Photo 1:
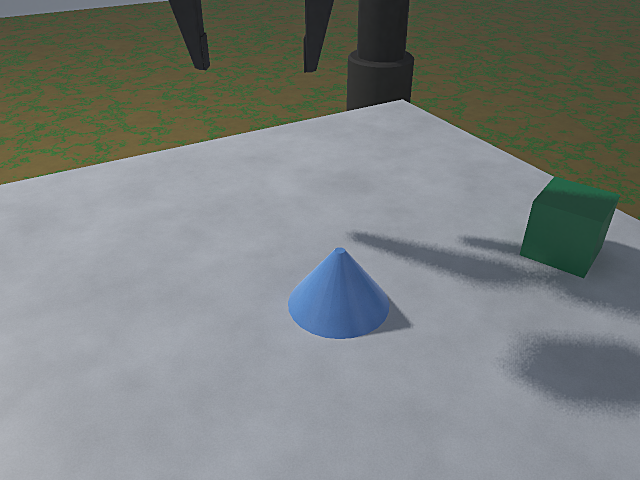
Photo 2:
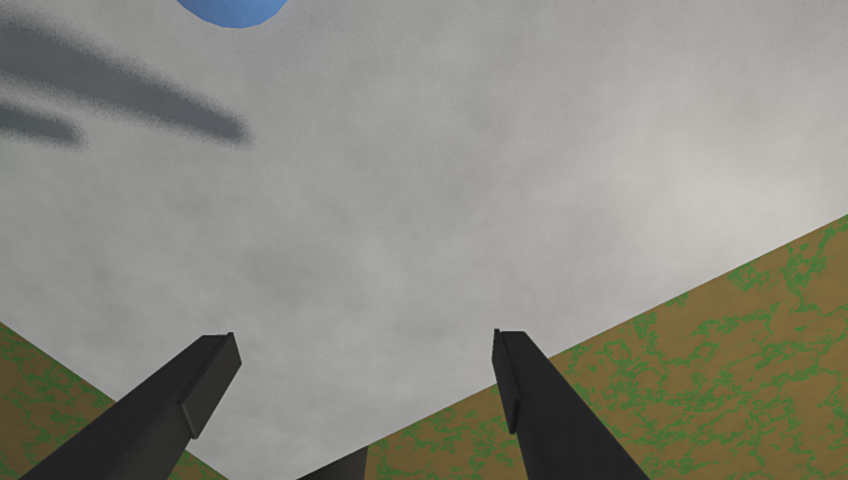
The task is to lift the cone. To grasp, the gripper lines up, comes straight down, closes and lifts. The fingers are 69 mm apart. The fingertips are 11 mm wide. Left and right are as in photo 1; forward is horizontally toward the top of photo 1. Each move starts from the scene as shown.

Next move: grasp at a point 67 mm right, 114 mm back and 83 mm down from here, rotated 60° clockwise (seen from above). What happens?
It slips out as the fingers close.

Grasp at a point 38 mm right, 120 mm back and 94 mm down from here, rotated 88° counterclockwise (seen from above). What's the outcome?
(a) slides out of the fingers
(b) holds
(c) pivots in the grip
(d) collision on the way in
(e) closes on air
a

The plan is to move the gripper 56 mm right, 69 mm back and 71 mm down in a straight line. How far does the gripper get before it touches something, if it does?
All the way
